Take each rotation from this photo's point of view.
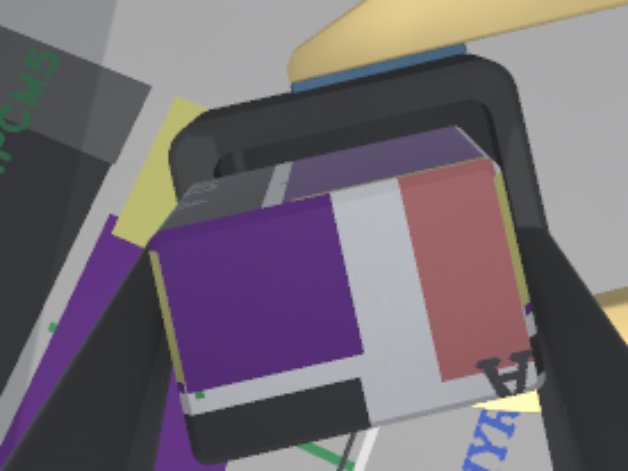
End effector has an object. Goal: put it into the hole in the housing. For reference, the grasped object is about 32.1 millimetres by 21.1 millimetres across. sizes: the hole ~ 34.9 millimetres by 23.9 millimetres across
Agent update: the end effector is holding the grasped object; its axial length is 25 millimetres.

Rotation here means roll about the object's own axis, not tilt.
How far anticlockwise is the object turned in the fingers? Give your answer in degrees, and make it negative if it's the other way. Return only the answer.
11
